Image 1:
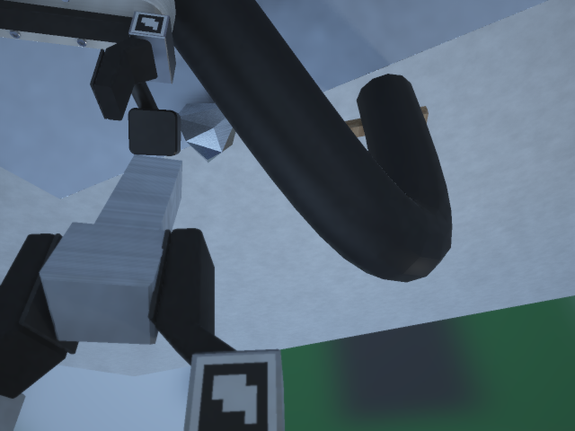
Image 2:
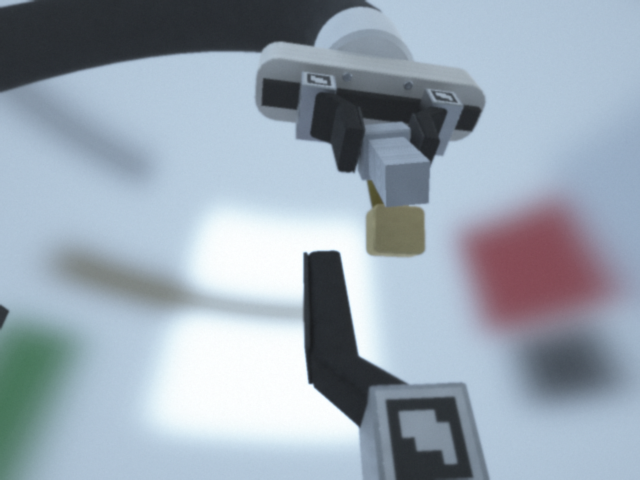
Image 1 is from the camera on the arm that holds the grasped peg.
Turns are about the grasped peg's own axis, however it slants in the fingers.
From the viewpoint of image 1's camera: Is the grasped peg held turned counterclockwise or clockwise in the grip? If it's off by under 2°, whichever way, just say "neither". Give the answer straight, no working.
Clockwise

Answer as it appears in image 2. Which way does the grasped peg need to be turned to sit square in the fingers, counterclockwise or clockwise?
Clockwise

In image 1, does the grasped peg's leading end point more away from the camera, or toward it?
Away
